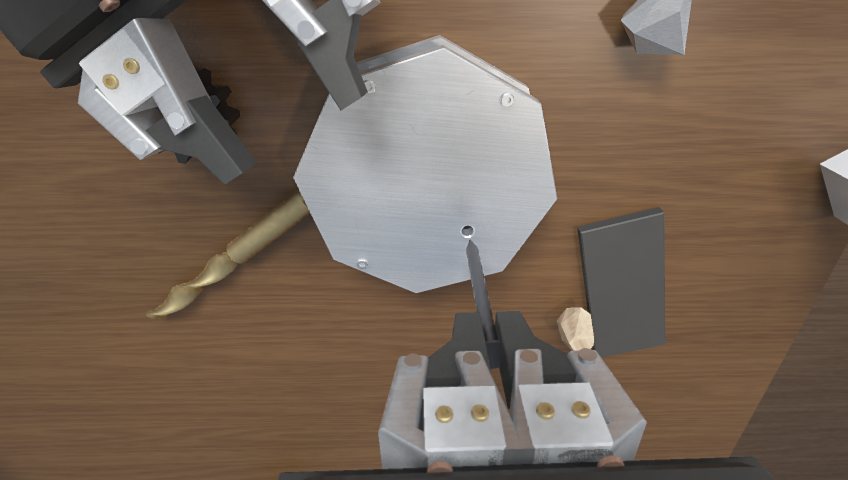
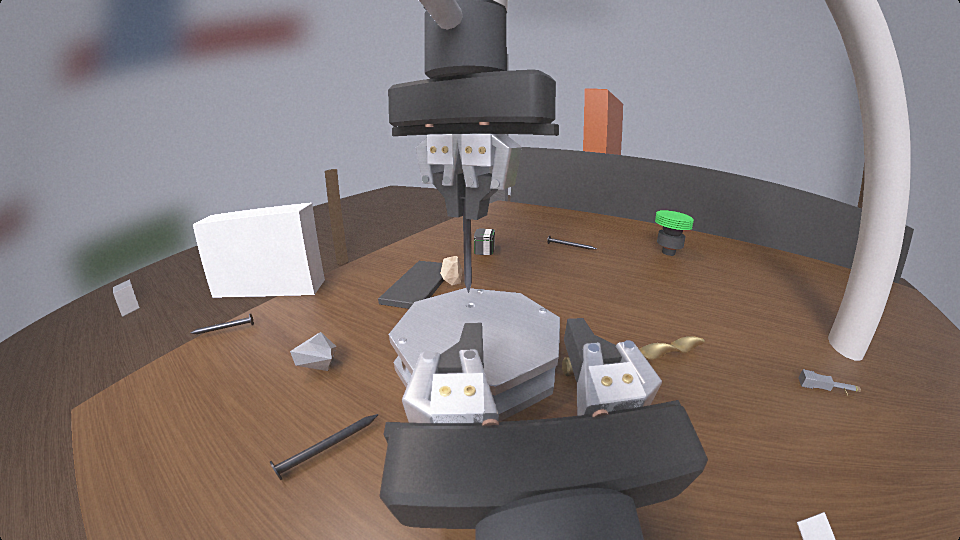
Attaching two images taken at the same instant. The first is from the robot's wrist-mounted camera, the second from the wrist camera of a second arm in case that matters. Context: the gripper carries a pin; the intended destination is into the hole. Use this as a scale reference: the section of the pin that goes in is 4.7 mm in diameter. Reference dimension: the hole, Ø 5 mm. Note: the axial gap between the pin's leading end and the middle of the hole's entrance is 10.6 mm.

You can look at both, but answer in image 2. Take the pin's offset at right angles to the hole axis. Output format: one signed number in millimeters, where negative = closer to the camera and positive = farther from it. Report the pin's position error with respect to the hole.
-2
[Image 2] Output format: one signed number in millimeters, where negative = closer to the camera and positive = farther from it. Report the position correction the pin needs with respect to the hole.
2
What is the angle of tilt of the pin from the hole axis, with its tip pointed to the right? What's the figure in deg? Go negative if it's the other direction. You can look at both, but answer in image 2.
0
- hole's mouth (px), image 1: [467, 231]
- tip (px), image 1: [470, 240]
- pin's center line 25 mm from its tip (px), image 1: [477, 277]
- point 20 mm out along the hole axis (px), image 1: [472, 258]
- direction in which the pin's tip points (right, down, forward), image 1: [-0.02, -0.53, 0.85]
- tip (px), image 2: [468, 292]
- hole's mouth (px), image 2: [470, 305]
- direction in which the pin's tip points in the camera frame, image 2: [0.00, 0.92, 0.40]
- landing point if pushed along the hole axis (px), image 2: [468, 307]
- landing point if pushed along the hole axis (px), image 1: [467, 226]
